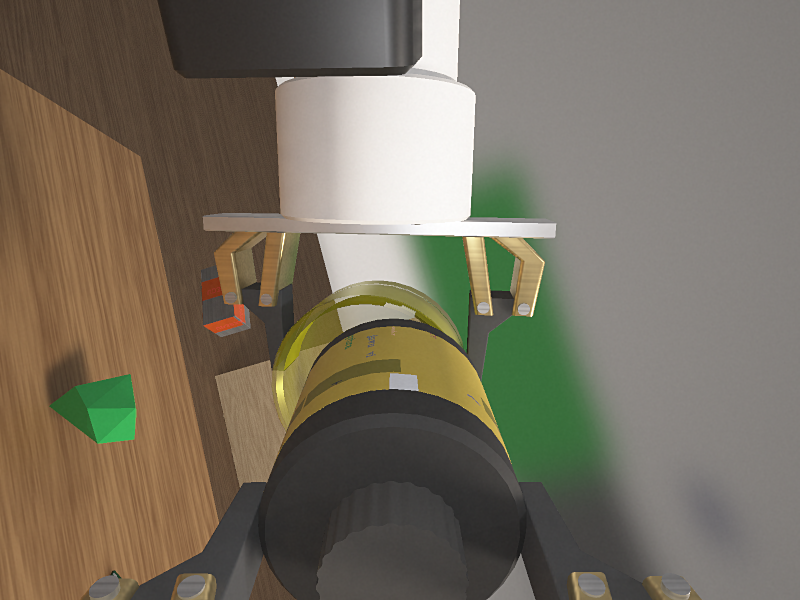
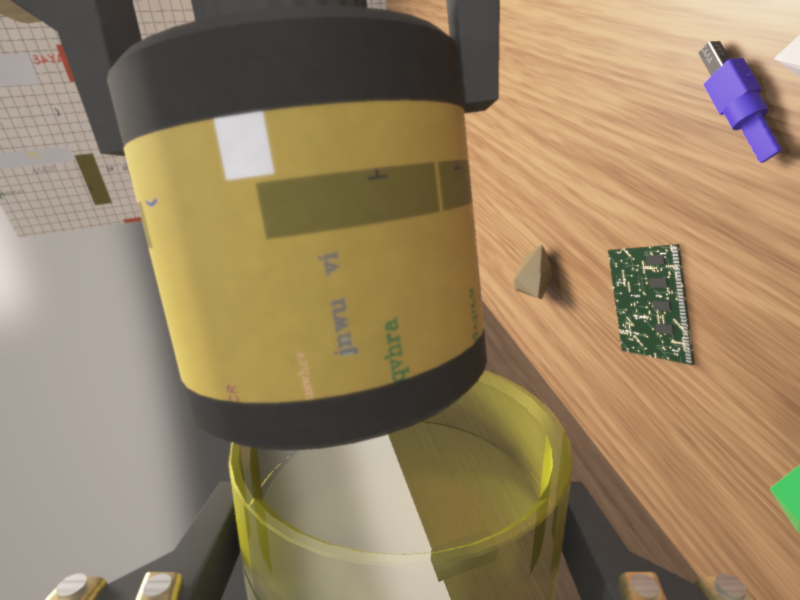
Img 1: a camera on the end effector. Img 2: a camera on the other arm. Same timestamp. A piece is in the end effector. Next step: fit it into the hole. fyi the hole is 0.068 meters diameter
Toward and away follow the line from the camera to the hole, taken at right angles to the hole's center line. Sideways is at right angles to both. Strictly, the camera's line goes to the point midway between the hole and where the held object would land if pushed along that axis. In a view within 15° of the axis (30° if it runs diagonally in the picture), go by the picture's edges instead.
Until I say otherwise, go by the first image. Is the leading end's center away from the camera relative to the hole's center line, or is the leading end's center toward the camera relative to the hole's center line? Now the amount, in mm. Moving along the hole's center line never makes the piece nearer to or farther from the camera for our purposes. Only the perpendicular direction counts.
Toward, 8.8 mm
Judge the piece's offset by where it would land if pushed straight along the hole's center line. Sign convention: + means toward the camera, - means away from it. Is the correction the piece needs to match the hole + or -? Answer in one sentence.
The correction is -.
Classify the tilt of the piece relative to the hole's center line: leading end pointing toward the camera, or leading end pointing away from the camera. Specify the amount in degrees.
Toward, 2°
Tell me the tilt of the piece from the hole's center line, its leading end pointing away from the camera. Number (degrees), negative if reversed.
-2
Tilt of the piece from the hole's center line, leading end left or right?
Left
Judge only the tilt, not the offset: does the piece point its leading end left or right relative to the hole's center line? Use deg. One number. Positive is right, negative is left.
-9
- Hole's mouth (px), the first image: (367, 392)
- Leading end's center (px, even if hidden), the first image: (393, 398)
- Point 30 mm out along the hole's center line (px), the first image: (349, 430)
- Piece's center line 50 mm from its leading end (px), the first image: (392, 501)
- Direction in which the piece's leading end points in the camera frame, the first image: [-0.01, -0.29, 0.96]
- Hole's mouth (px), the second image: (401, 426)
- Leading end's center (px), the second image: (344, 376)
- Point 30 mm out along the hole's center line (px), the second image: (401, 304)
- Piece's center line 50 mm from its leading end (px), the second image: (303, 131)
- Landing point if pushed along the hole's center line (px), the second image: (346, 439)
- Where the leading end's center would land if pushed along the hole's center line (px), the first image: (398, 381)
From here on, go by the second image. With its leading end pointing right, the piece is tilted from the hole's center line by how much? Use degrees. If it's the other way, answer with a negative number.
+7
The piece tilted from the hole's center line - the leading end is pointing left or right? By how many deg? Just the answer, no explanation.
Right, 7°
